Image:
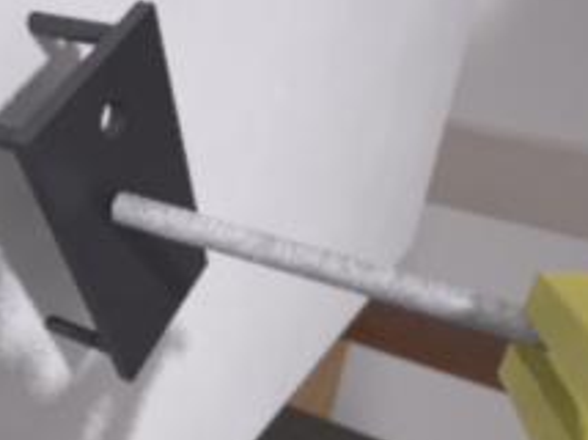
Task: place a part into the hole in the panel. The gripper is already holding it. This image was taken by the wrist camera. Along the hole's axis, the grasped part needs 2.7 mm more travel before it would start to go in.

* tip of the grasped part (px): (118, 207)
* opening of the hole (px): (114, 120)
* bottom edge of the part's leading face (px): (115, 222)
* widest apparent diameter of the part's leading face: 31 px
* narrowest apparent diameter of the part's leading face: 11 px
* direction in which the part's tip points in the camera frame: [-0.92, -0.30, 0.23]
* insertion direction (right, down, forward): [-0.87, -0.31, 0.39]
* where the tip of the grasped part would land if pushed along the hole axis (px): (108, 204)
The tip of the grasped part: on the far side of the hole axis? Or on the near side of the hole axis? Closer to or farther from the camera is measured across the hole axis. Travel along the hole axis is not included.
far side
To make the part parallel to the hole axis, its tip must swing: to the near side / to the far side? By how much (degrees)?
far side, 10°
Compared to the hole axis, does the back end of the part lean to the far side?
yes
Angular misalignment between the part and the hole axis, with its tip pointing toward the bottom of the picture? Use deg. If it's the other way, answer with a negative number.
-1
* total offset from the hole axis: 17.7 mm
